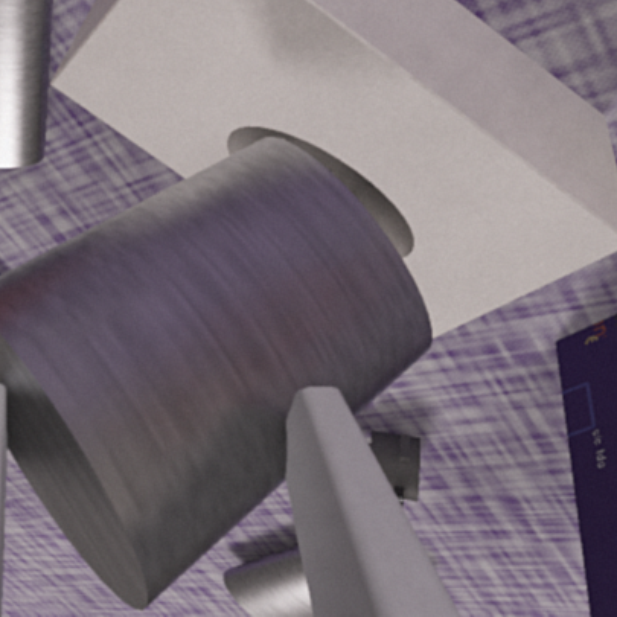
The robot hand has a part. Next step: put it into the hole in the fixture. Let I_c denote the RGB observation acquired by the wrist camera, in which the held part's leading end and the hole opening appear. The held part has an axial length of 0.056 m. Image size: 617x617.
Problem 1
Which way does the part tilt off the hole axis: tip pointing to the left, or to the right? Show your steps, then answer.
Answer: Tip at (338, 243)
50 mm back along its center line: (80, 421)
If it were straight, that would be at (299, 593)
The difference has a component of 238.6 px to the left
At about 9.89 px/mm, that's 238.6 / 9.89 = 24.1 mm
Its tail end leans asin(24.1 / 50) = 29° that way, so its tip points to the right
Answer: right
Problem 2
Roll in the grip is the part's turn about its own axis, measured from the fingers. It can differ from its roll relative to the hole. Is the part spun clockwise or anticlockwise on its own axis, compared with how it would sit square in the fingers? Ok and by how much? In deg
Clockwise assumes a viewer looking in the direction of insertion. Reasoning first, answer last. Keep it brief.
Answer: Across its tip, its midline runs from (261, 143) to (421, 351)
Square in the fingers, that would run from (236, 191) to (462, 306)
So it's rolled about 33° clockwise
Answer: 33 degrees clockwise
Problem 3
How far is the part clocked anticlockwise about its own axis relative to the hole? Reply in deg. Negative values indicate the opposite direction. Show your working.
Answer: Across its tip, its midline runs from (261, 143) to (421, 351)
Matched to the hole, that would run from (265, 140) to (416, 353)
So it's rolled about 3° anticlockwise
Answer: 3
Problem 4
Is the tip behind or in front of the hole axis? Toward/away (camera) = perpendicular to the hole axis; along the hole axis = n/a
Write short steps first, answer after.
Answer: Tip at (338, 243), hole at (320, 195)
Gap along the axis ≈ 19.2 mm
Pushed straight in, it lands at (347, 157)
Its miss has a component of 40.7 px toward the viewer
Scale that way ≈ 4.74 px/mm
Offset = 40.7 / 4.74 = 8.6 mm
Answer: in front
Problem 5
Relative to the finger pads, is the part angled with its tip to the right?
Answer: yes
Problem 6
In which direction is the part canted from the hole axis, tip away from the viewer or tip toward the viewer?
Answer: away
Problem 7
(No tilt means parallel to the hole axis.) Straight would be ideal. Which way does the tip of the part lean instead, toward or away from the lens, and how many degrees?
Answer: Away from the lens, 13°
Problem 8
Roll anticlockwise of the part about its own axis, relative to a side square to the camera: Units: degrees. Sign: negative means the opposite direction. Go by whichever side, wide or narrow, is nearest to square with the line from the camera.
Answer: -1
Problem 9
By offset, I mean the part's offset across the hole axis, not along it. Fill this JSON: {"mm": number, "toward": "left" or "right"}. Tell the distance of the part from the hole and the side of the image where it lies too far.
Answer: {"mm": 3.3, "toward": "right"}
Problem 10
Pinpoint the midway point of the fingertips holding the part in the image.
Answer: (147, 414)
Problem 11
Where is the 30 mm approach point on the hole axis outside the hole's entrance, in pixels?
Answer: (301, 336)
